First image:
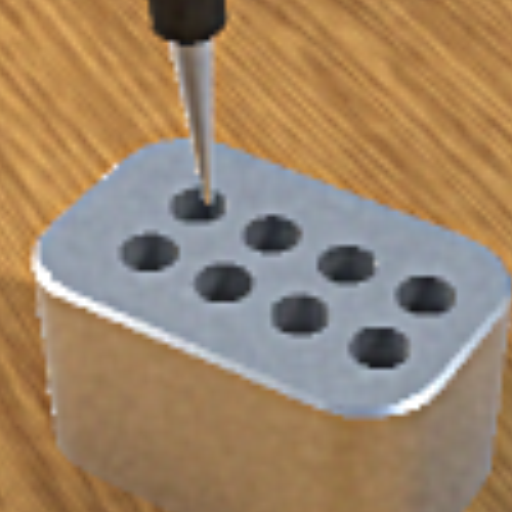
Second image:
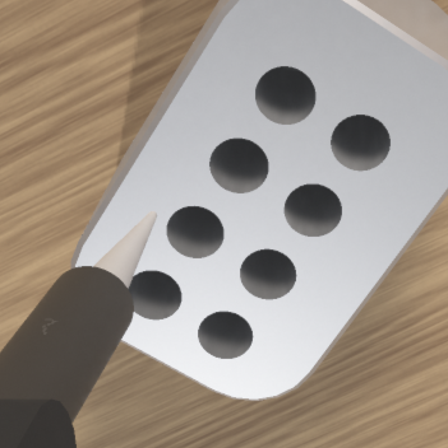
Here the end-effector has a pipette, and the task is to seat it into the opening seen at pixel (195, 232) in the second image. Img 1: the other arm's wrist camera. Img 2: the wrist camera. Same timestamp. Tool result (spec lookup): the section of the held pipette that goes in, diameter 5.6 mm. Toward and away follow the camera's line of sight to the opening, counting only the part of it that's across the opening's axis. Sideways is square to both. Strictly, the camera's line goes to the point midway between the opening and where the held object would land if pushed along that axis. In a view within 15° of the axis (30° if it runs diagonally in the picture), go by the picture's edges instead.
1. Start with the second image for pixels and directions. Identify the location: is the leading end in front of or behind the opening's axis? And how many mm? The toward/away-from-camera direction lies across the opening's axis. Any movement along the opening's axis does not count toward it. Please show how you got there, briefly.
The second image: leading end at (153, 215), opening at (195, 232)
The first image: leading end at (208, 200), opening at (300, 314)
Let g be the gap along the axis, d the offset away from the second image's camera, and s the offset to the right in the second image
s ≈ -6.2 mm
In the second image it looks -0.5 mm out along the axis: 0.43 g + 0.9 d + 0.04 s = -0.5
In the first image it looks 14.6 mm out along the axis: 0.75 g - 0.22 d + 0.62 s = 14.6
Solving: g = 21.5 mm, d = -10.6 mm
So: in front, 10.6 mm
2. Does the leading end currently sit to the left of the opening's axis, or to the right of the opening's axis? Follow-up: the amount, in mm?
left, 6.2 mm
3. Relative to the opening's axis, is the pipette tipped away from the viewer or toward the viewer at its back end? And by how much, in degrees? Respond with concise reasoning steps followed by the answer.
Leading end at (153, 215)
30 mm back along its center line: (86, 313)
If it were straight, that would be at (106, 327)
The difference has a component of 6.2 px toward the viewer
At about 8.16 px/mm, that's 6.2 / 8.16 = 0.8 mm
Its back end leans asin(0.8 / 30) = 2° that way, so its leading end points away from the viewer
So: toward, 2 degrees
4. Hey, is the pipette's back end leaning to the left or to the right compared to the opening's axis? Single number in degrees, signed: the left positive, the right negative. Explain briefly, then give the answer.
Leading end at (153, 215)
30 mm back along its center line: (86, 313)
If it were straight, that would be at (106, 327)
The difference has a component of 23.9 px to the left
At about 9.69 px/mm, that's 23.9 / 9.69 = 2.5 mm
Its back end leans asin(2.5 / 30) = 5° that way, so its leading end points to the right
So: 5
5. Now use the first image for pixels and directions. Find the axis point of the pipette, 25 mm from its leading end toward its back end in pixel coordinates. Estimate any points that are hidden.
(191, 39)
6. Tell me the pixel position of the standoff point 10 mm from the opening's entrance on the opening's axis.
(300, 258)
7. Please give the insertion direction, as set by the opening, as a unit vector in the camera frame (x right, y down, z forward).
[0.01, 0.66, 0.75]
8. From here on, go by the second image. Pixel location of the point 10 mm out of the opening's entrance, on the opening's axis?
(186, 261)
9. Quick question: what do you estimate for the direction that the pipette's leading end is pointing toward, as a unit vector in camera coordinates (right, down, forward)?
[0.06, -0.39, 0.92]
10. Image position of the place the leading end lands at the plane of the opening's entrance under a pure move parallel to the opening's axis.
(177, 156)
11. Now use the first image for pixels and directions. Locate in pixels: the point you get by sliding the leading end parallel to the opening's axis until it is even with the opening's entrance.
(213, 325)
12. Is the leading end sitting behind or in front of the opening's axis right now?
in front
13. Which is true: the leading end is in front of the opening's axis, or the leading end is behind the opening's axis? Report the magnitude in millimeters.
in front, 2.0 mm
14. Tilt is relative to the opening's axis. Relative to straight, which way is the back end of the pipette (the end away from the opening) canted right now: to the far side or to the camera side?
Camera side
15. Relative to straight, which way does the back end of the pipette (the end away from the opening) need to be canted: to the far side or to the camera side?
Far side
